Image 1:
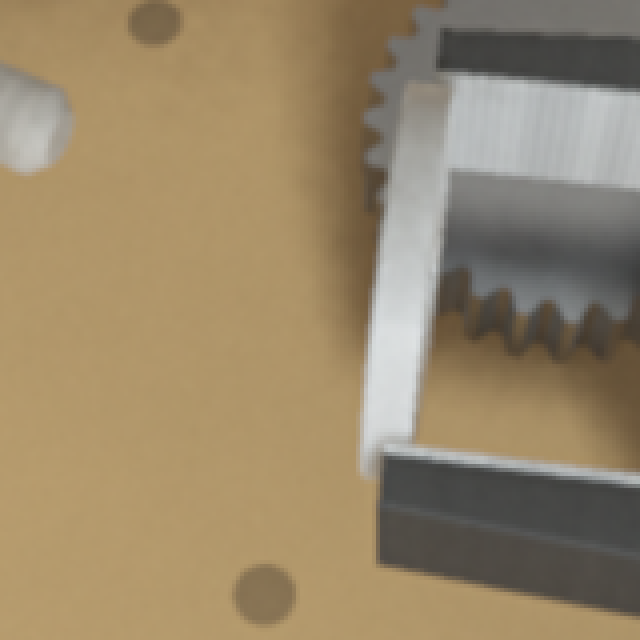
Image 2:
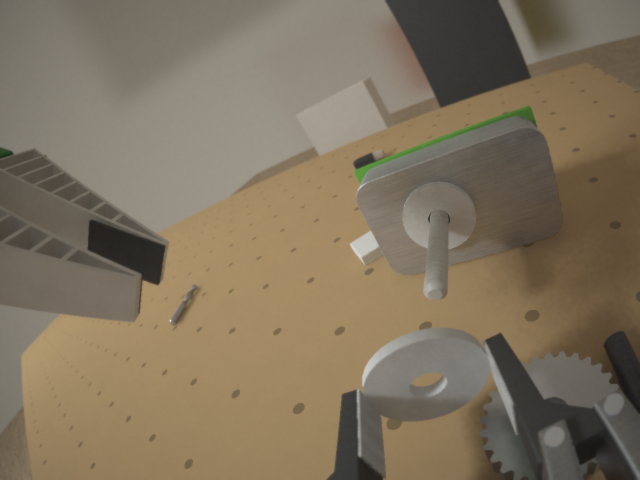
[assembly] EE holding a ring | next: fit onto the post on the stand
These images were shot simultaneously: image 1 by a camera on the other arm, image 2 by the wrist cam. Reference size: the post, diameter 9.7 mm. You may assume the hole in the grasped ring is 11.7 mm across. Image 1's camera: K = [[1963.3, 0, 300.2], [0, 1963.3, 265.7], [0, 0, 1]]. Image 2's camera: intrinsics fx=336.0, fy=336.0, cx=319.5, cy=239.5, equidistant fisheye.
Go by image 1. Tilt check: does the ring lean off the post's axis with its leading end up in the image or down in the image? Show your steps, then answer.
Leading end at (386, 280)
10 mm back along its center line: (487, 292)
If it were straight, that would be at (478, 321)
The difference has a component of 29.8 px up in the image
At about 10.21 px/mm, that's 29.8 / 10.21 = 2.9 mm
Its back end leans asin(2.9 / 10) = 17° that way, so its leading end points down in the image
=> down
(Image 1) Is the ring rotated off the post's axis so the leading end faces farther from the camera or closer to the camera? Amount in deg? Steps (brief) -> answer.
If it were straight, the ring would be seen about 81° from end-on
It's seen about 87° from end-on
Its back end leans 87 - 81 = 6° farther from the camera, so its leading end points closer to the camera
=> closer, 6 deg
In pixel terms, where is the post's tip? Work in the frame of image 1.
(60, 138)
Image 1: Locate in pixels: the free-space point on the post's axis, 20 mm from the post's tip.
(233, 214)
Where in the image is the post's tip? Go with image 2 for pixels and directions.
(435, 294)
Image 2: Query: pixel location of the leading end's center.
(425, 374)
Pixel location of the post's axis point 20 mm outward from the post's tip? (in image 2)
(431, 334)
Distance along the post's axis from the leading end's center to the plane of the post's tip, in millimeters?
37.0 mm
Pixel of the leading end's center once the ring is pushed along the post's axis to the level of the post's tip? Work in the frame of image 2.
(434, 293)
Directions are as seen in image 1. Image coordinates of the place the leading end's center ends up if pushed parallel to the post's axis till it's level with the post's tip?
(58, 136)
